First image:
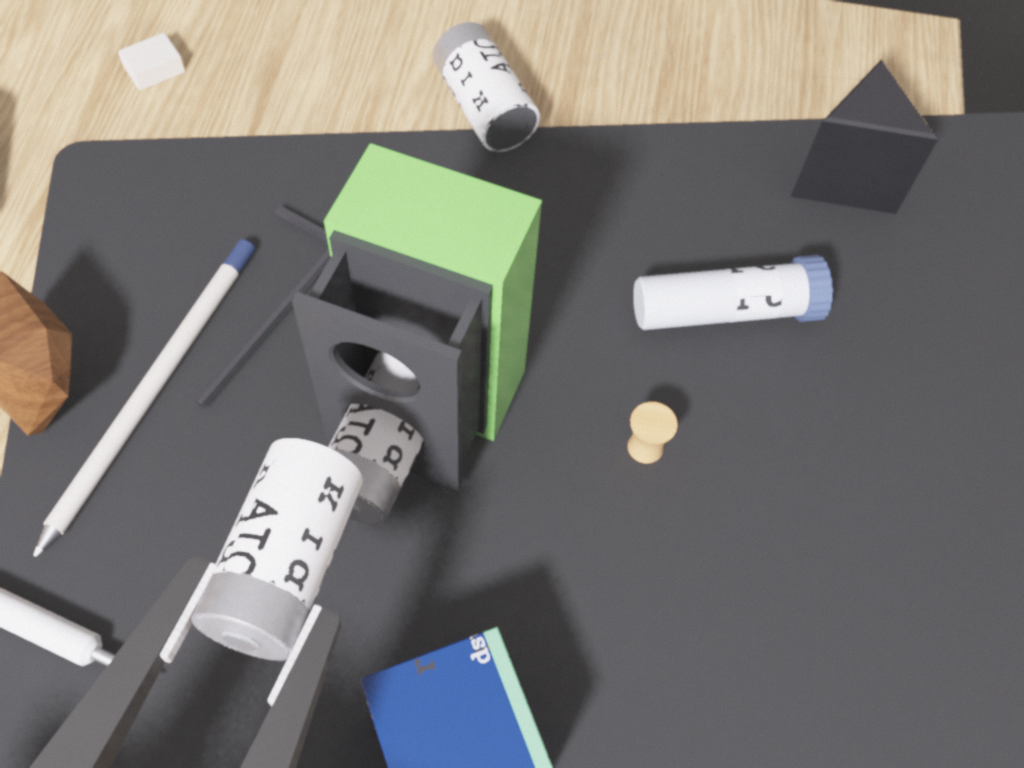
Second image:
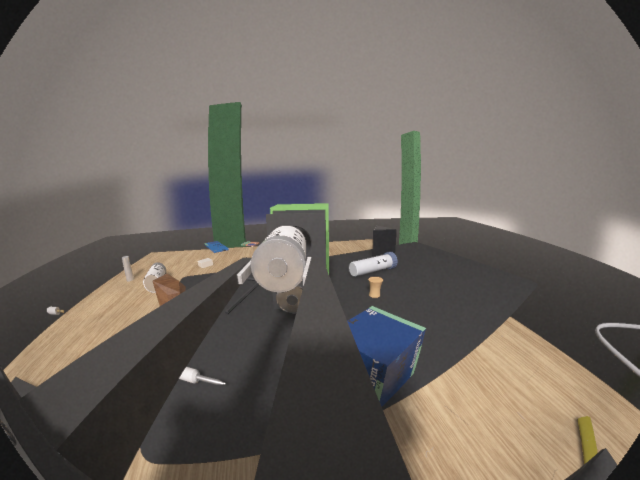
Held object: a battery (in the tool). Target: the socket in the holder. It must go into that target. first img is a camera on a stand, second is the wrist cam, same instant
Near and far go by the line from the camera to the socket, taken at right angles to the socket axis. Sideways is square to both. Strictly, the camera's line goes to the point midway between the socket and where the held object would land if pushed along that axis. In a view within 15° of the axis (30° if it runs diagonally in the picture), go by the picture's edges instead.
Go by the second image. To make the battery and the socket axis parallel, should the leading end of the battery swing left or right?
right

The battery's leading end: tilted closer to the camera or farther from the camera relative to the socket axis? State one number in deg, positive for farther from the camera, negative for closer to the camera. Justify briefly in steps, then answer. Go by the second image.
If it were straight, the battery would be seen about 18° from end-on
It's seen about 13° from end-on
Its rear end leans 18 - 13 = 5° closer to the camera, so its leading end points farther from the camera
So: 5

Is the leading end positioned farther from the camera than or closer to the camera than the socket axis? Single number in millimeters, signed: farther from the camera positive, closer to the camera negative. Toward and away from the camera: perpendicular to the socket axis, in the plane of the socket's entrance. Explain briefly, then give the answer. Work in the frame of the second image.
The second image: leading end at (286, 244), socket at (294, 243)
The first image: leading end at (317, 464), socket at (374, 373)
Let g be the gap along the axis, d the offset away from the second image's camera, and s the offset to the right in the second image
s ≈ -4.4 mm
In the second image it looks 3.3 mm out along the axis: 0.29 g + 0.96 d + 0.04 s = 3.3
In the first image it looks 28.7 mm out along the axis: 0.91 g + 0.41 d + 0.11 s = 28.7
Solving: g = 35.2 mm, d = -7.0 mm
So: -7.0
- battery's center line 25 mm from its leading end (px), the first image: (281, 547)
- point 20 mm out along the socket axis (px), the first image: (344, 430)
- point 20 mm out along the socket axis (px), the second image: (290, 250)
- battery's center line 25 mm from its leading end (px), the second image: (283, 253)
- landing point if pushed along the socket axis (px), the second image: (294, 233)
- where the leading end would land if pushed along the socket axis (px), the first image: (373, 358)

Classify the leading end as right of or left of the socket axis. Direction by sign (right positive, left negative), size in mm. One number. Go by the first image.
-2.4

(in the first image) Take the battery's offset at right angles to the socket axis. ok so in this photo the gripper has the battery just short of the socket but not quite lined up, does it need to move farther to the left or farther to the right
farther to the right
